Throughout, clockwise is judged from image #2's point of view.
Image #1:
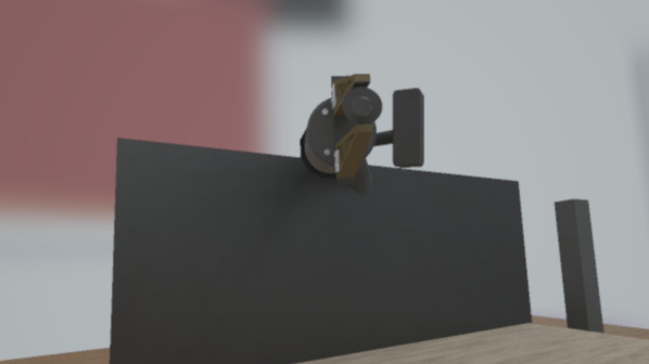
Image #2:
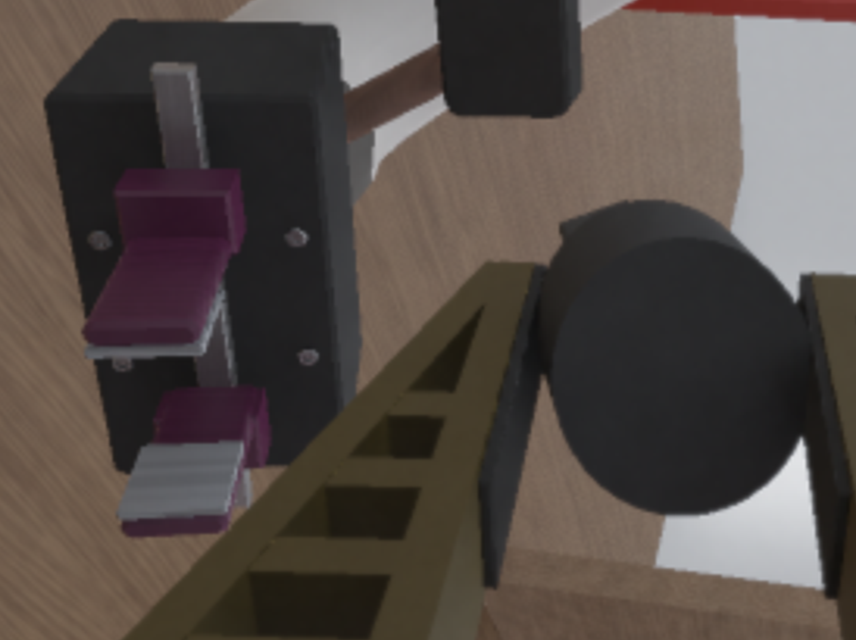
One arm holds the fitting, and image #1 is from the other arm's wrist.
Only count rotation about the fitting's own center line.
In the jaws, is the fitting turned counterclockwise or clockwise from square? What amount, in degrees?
Counterclockwise, 19 degrees
